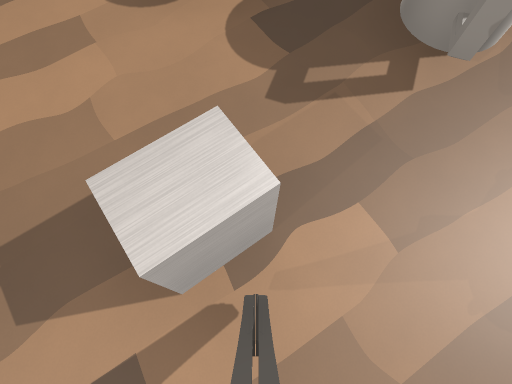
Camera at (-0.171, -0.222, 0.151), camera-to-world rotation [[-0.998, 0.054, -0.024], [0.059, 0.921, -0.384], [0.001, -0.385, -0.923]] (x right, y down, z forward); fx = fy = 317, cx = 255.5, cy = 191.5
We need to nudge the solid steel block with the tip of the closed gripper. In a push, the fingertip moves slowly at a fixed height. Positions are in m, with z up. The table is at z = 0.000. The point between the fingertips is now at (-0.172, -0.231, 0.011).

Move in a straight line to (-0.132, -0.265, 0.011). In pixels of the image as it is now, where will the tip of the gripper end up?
(165, 228)

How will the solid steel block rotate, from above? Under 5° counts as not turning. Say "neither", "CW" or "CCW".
CW
